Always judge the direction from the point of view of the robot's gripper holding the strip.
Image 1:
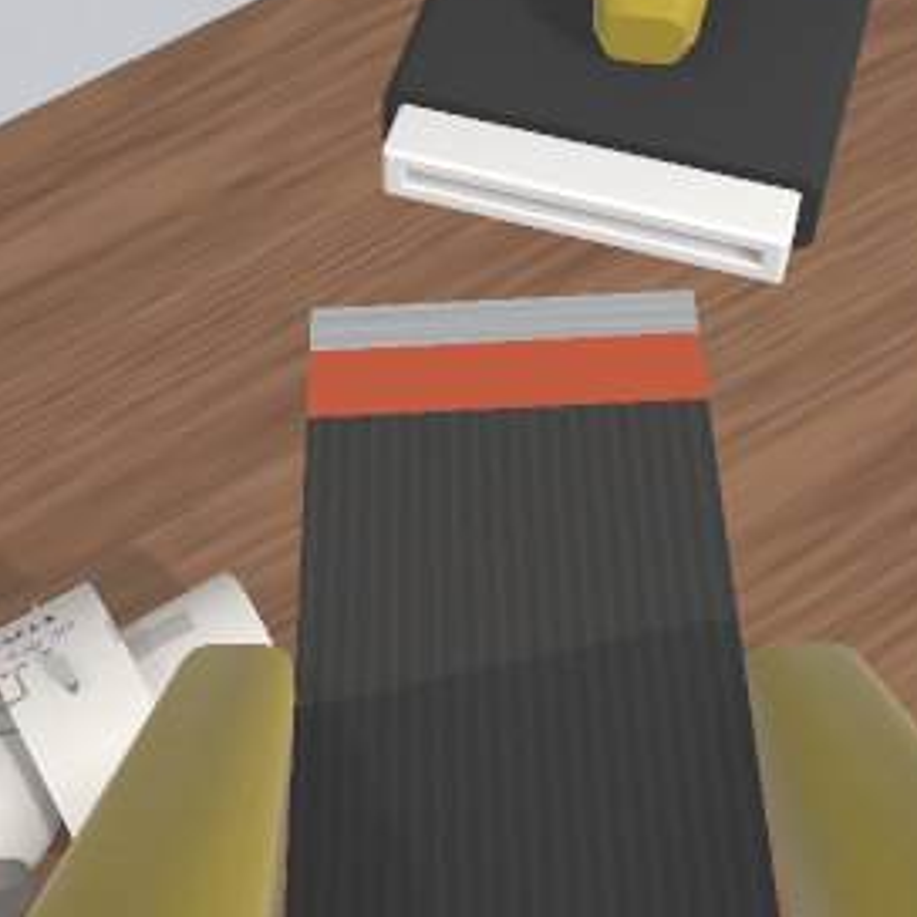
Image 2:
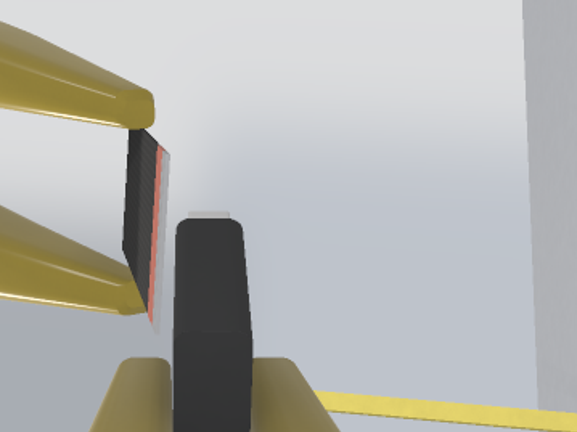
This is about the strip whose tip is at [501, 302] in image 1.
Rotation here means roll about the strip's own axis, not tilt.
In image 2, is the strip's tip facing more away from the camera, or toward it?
toward

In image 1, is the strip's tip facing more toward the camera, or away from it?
away

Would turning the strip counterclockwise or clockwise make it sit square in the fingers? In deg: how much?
3.8° clockwise

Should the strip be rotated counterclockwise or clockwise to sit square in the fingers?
clockwise
